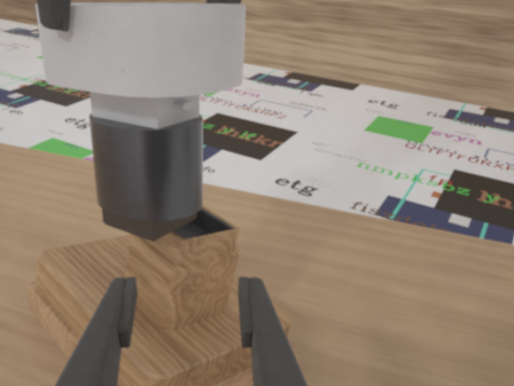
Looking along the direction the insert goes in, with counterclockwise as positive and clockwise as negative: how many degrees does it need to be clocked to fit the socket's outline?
-13°
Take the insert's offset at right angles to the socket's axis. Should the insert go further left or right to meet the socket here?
right
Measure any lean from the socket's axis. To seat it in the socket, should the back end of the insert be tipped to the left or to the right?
right
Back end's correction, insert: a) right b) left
a
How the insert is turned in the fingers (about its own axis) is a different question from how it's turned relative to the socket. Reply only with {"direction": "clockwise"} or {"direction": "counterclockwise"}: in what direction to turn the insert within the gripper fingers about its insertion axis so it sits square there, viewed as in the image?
{"direction": "clockwise"}
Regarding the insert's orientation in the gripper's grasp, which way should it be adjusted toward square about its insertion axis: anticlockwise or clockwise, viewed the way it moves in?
Clockwise
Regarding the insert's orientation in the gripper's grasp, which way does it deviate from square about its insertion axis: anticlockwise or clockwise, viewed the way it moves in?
Anticlockwise
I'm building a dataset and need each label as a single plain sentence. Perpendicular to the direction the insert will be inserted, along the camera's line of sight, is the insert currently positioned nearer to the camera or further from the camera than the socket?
It is positioned nearer to the camera.
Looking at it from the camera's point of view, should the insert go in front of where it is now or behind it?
behind
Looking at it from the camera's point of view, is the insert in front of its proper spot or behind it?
front
